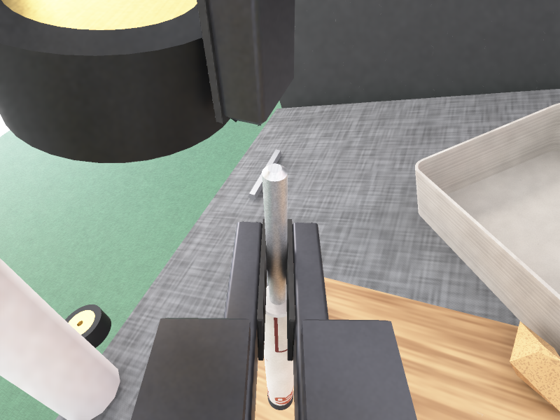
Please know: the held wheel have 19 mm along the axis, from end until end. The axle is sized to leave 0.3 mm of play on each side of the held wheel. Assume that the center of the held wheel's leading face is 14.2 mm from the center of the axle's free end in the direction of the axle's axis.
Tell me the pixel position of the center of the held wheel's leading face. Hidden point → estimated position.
(128, 89)

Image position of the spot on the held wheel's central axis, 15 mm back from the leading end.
(111, 10)

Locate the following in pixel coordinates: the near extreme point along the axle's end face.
(276, 172)

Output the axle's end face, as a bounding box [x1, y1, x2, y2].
[267, 163, 281, 172]

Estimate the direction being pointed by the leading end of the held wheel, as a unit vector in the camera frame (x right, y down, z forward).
[-0.11, 0.65, 0.76]

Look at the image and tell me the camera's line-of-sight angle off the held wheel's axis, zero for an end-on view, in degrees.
57.4 deg

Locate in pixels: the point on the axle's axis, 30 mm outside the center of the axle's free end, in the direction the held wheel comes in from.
(270, 19)

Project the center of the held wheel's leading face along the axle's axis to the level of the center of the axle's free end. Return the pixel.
(147, 147)

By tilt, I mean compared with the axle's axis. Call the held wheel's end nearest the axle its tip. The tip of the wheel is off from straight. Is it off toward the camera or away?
away

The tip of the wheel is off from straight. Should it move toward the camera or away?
toward

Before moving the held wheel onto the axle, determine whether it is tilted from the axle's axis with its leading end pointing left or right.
Left

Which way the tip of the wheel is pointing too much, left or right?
It points too much to the left.

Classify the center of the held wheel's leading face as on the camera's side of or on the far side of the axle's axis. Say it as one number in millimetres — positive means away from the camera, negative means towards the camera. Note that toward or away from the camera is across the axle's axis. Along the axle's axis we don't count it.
14

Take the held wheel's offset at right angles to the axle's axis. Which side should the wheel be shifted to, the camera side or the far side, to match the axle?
The camera side, 14 mm.

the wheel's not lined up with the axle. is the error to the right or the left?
to the left

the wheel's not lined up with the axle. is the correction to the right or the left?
to the right

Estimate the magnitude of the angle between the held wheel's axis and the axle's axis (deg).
7.0 deg
